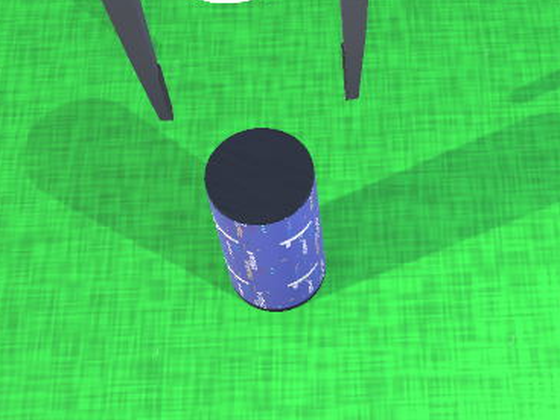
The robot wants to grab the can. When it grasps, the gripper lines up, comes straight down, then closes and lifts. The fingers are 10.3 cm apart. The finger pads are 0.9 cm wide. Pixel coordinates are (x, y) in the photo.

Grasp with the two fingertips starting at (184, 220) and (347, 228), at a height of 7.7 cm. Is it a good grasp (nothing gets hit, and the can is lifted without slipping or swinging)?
Yes.
